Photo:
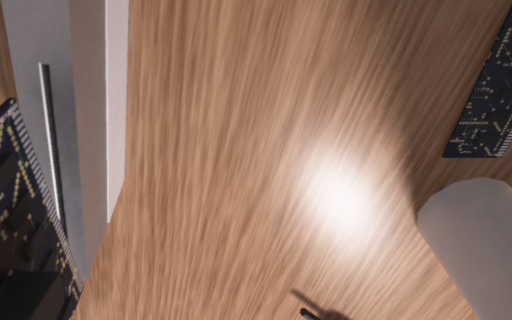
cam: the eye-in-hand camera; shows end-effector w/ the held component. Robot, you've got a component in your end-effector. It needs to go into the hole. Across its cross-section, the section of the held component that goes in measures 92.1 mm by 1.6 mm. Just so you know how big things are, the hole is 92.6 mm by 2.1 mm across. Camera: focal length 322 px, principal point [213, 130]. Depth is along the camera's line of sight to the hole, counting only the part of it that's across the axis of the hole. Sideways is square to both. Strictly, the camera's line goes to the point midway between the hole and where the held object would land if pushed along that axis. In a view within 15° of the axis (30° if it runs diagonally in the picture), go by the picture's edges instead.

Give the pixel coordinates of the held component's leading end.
[55, 212]

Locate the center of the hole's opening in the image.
[58, 188]

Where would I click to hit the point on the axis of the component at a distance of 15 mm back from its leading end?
[35, 249]

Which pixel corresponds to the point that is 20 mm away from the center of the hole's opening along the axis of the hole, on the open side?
[31, 233]

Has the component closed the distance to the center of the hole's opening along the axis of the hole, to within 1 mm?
no

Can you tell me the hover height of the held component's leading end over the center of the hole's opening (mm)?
4.4 mm

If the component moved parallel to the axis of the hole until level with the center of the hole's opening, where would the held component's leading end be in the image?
[59, 203]

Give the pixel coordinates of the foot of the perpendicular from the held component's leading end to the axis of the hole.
[53, 197]

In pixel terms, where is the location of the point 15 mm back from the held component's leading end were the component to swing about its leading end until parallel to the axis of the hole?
[35, 248]

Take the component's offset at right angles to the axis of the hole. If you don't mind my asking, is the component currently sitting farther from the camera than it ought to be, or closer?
farther

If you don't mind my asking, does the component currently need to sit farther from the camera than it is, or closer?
closer

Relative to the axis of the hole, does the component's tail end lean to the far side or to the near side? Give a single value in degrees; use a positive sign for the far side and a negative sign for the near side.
2

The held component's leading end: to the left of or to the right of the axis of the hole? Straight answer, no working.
right

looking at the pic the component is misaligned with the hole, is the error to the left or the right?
to the right

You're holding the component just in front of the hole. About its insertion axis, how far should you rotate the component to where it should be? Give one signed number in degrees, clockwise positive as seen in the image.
+8°

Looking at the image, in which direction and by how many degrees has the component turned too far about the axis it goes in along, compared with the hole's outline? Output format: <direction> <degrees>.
counterclockwise 8
